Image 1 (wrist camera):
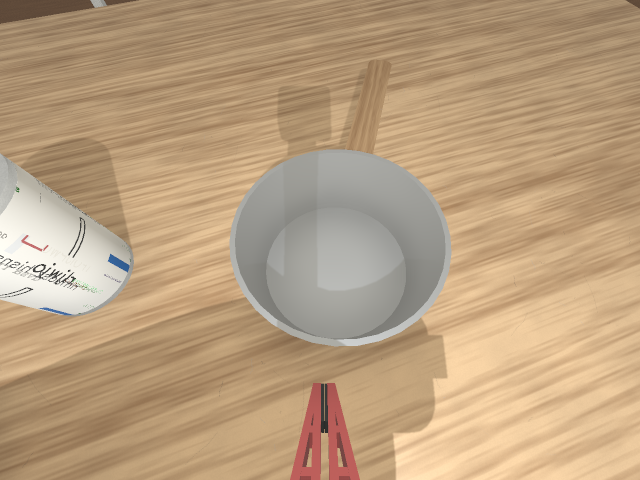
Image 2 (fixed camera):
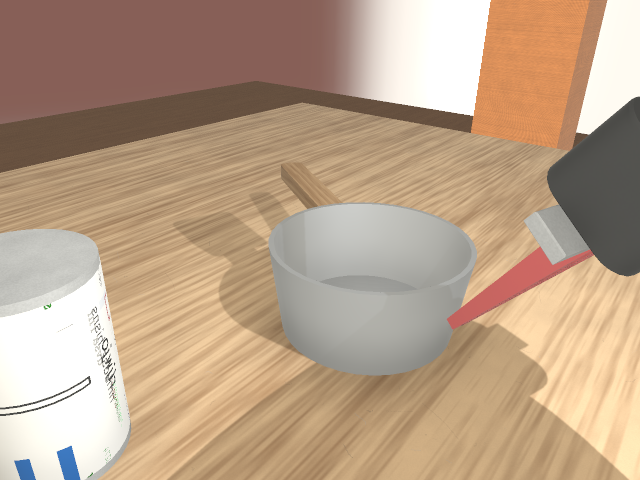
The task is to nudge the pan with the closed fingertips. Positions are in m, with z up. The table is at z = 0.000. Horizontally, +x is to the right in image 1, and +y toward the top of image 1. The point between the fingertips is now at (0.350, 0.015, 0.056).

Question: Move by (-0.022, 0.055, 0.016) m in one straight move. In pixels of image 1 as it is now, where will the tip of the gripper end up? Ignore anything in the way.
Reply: (284, 281)

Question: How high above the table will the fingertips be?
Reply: 0.072 m

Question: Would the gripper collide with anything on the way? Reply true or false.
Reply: true

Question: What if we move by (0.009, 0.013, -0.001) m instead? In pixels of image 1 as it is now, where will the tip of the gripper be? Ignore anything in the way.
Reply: (340, 361)

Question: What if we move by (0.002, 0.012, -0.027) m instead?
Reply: (326, 366)
